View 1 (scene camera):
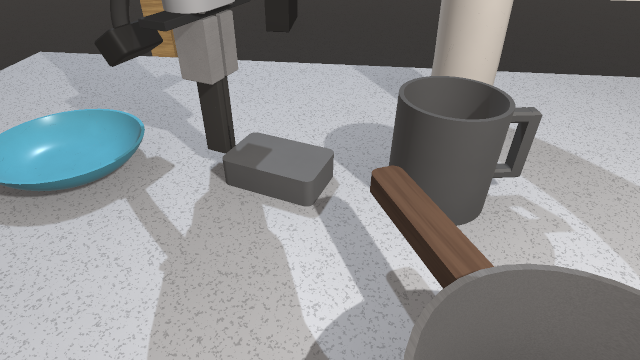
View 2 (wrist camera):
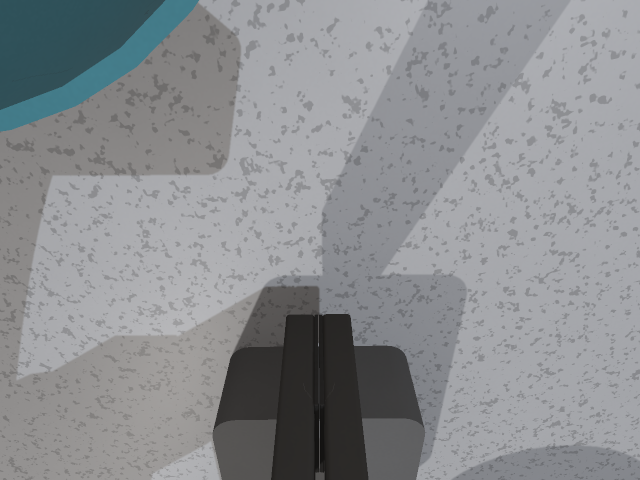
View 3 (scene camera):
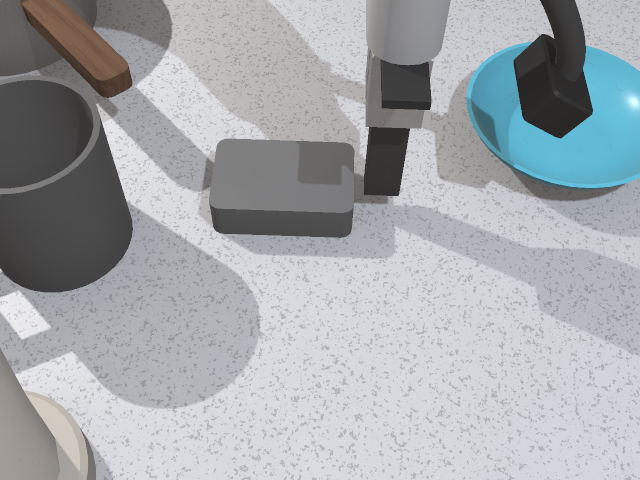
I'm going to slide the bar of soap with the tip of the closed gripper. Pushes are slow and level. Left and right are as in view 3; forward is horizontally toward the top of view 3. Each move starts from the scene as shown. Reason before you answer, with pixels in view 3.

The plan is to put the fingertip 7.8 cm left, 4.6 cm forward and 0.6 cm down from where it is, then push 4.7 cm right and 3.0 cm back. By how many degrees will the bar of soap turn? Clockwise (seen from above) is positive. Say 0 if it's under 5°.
Center of mass: [283, 187]
Path: [257, 135] to [329, 172]
Looking along the push, its line passes 2.7 cm left of the center of mass.
Pushing on the left turns it clockwise.
Answer: 17

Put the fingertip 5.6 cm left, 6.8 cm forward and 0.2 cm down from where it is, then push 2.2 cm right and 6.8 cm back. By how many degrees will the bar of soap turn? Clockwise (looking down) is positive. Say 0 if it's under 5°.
Center of mass: [283, 187]
Path: [292, 107] to [326, 188]
Looking along the push, its line passes 2.4 cm left of the center of mass.
Pushing on the left turns it clockwise.
Answer: 34

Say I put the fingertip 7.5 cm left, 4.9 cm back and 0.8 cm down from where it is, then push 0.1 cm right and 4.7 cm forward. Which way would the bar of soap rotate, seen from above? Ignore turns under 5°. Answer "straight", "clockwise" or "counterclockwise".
Center of mass: [283, 187]
Path: [254, 258] to [260, 195]
Looking along the push, its line passes 1.4 cm left of the center of mass.
Pushing on the left turns it clockwise.
Answer: clockwise
